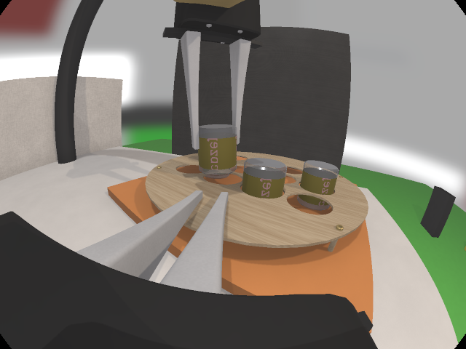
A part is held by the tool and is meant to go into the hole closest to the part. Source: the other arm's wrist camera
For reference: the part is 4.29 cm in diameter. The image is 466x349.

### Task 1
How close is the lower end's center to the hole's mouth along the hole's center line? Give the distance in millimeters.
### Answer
9.6 mm
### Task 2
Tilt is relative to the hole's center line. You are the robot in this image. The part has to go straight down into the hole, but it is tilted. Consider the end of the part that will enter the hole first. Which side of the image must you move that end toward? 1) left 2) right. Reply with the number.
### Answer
1
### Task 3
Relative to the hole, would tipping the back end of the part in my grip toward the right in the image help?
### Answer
Yes
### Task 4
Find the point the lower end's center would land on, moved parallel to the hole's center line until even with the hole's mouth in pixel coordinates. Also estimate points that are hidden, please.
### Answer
[217, 177]
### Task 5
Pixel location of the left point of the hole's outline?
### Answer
[203, 176]
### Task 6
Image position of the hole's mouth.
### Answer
[223, 177]
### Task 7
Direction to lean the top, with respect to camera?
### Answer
Away from the camera.
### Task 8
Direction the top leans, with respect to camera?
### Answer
Toward the camera.
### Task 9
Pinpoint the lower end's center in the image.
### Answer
[217, 169]
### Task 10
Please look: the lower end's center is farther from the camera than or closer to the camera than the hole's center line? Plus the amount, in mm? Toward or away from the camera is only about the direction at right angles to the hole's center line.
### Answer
Can't tell exactly from this view: probably between 4.0 mm closer and 11.0 mm farther. I'd look again from closer, or from another side.
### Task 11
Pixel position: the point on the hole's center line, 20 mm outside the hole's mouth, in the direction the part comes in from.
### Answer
[224, 160]
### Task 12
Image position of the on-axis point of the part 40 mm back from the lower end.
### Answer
[217, 134]
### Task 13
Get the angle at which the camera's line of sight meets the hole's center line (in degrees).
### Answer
70.7°
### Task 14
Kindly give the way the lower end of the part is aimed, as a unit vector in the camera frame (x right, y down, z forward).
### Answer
[0.00, 0.93, 0.37]
